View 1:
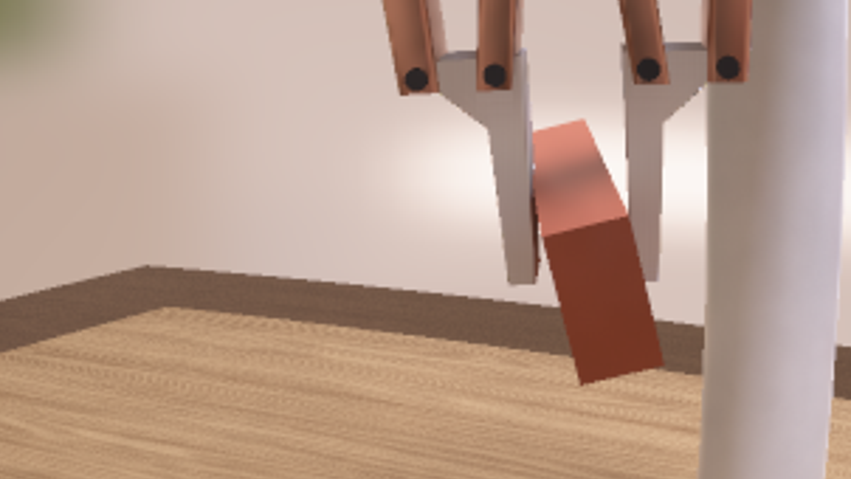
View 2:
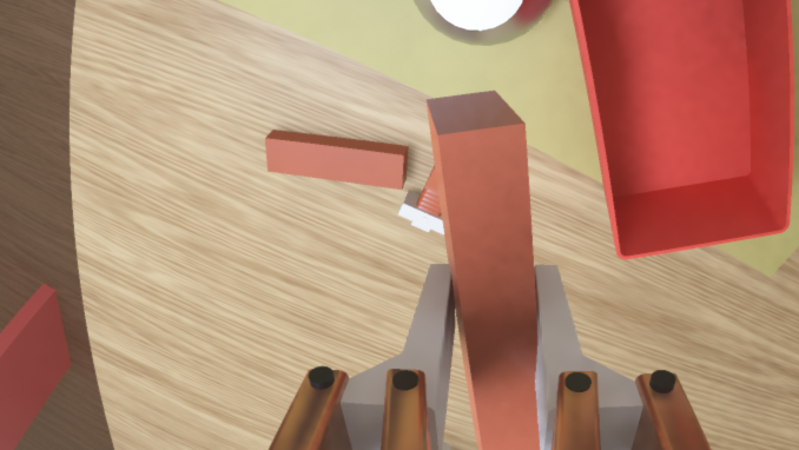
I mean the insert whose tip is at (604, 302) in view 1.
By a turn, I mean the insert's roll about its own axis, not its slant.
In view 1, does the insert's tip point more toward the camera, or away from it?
toward

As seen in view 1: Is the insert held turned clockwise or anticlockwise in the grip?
anticlockwise

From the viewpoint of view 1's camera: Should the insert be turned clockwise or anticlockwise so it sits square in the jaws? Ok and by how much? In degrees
clockwise, 11 deg

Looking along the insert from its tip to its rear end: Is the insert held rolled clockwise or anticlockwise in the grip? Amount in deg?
anticlockwise, 11 deg

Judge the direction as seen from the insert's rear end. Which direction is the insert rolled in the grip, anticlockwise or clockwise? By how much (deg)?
clockwise, 11 deg
